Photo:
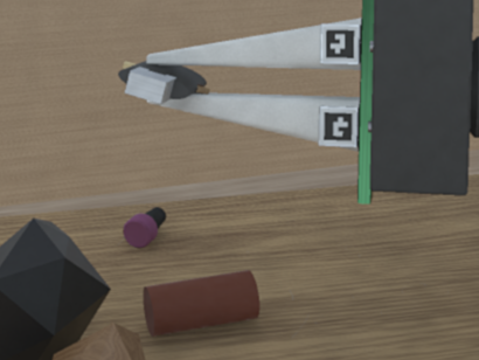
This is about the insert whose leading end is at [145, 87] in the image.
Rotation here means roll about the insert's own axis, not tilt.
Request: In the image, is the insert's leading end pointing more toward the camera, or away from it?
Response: Toward
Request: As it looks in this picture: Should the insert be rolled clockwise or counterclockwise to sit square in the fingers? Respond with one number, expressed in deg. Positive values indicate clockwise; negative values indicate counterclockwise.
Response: -15
